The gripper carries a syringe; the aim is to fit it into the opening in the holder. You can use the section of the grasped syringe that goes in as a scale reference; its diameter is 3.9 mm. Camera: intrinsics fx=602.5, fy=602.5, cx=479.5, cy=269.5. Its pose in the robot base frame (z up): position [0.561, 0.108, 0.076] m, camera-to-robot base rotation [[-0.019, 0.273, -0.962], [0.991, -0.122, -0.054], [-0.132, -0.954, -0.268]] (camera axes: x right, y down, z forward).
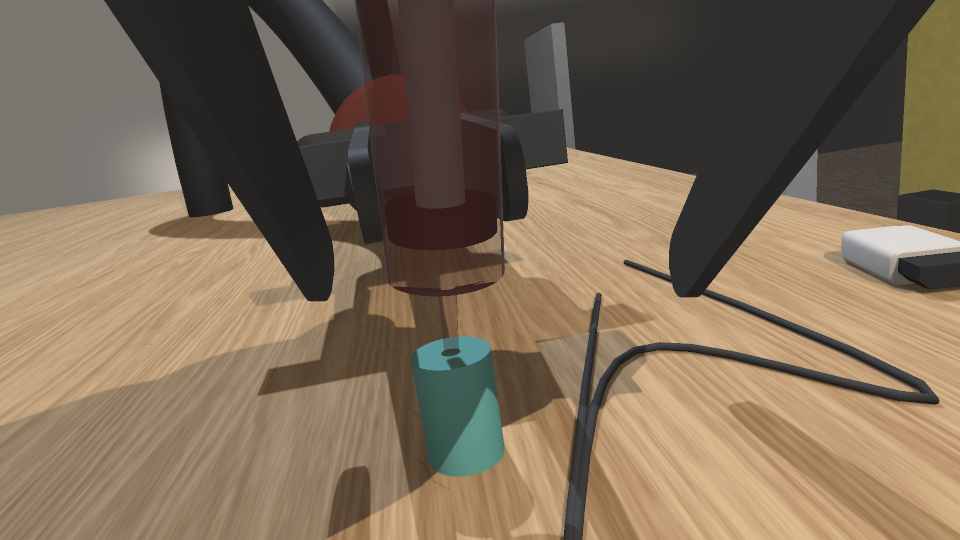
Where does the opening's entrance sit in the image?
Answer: (450, 352)
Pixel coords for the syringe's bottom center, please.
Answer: (451, 351)
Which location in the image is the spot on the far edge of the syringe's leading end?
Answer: (451, 347)
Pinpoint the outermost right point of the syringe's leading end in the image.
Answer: (458, 350)
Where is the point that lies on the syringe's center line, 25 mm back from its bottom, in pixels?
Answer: (443, 237)
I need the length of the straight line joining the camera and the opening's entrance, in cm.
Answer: 13.1 cm
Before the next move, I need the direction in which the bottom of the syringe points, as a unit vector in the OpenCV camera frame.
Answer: [0.05, 0.93, 0.36]
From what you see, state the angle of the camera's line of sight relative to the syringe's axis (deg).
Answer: 61
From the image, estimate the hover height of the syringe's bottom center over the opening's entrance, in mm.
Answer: 1.6
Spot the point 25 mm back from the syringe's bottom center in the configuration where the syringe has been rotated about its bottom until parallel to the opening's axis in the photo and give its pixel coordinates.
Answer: (433, 235)
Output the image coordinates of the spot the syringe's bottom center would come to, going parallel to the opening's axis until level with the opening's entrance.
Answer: (452, 357)
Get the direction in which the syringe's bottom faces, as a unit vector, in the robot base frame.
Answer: [-0.10, -0.09, -0.99]
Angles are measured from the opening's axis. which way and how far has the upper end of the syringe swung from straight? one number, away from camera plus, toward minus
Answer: -6°
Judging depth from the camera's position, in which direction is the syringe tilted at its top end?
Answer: Toward the camera's position
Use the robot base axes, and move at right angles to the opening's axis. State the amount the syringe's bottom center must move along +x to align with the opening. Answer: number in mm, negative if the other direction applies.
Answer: -3.0
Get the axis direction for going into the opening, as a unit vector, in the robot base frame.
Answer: [0.00, 0.00, -1.00]
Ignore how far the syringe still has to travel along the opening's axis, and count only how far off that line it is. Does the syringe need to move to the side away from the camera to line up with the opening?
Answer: Yes
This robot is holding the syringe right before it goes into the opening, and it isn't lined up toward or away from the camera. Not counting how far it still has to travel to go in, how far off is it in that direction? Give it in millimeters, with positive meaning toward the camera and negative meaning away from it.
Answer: +3.0 mm
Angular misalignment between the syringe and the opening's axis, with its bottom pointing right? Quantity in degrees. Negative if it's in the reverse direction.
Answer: -4
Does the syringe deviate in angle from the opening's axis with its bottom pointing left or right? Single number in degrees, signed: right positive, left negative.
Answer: -4
